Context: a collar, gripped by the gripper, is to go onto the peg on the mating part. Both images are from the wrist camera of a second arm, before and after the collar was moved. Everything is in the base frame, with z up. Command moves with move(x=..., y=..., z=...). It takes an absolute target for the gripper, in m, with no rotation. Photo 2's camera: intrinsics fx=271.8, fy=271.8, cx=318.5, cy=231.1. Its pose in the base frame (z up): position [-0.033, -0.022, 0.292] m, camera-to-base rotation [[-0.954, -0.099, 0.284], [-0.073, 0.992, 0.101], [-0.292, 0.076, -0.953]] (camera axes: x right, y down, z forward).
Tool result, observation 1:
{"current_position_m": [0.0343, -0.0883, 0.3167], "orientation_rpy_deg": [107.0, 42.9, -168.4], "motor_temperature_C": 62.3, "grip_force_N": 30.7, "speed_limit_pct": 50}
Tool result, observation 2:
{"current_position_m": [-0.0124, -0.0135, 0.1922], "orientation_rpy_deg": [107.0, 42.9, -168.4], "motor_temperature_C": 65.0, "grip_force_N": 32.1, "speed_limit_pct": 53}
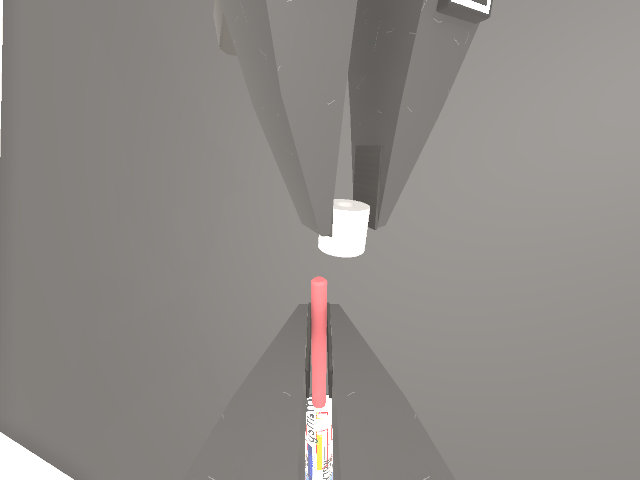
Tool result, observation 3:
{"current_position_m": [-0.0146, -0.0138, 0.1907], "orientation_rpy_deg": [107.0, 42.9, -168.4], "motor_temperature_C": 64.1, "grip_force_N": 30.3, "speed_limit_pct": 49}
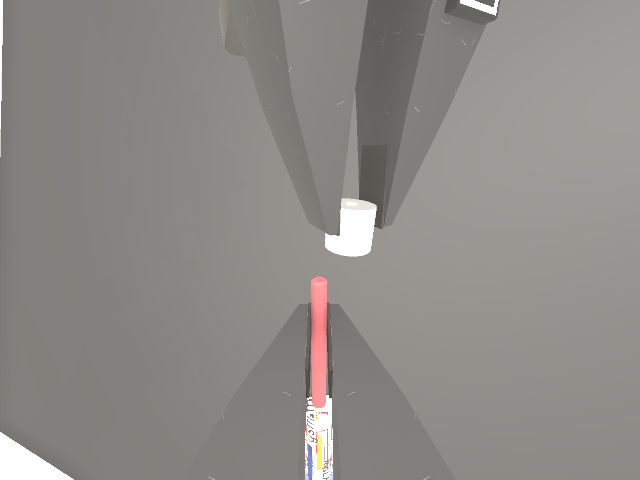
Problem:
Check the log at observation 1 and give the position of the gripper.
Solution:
[0.0343, -0.0883, 0.3167]
